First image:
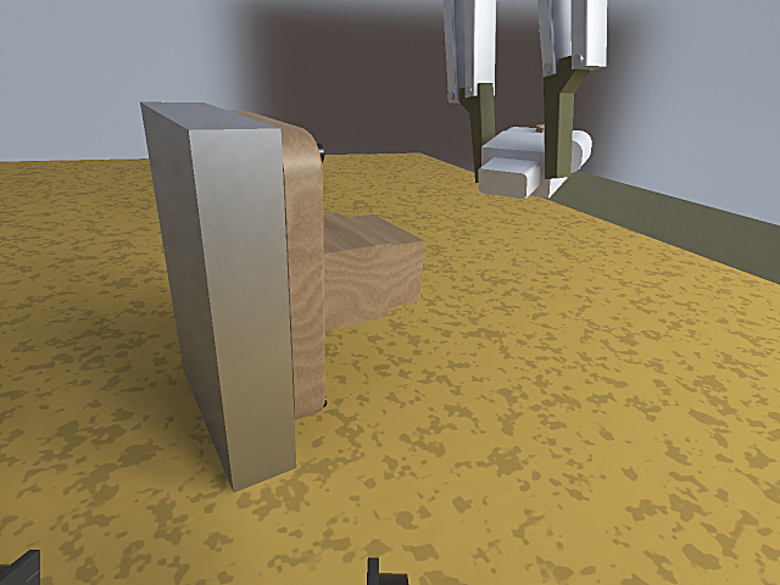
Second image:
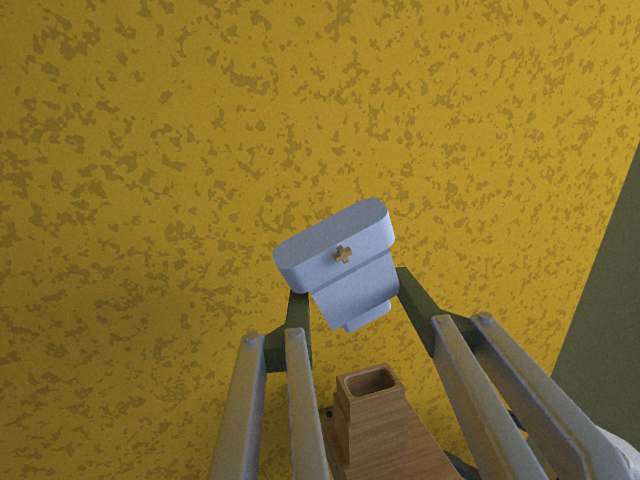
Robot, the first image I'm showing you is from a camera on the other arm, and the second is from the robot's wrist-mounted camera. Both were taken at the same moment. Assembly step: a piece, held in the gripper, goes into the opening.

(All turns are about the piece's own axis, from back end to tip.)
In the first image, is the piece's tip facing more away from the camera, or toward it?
Toward

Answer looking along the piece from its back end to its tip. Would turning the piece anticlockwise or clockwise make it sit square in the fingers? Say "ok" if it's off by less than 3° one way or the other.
Clockwise

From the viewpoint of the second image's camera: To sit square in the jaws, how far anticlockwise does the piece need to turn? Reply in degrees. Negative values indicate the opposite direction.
-16

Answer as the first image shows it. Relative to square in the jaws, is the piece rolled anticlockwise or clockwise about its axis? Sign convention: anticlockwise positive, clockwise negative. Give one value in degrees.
-16

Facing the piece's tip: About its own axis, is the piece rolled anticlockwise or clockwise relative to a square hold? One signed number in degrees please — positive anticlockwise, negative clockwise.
-16
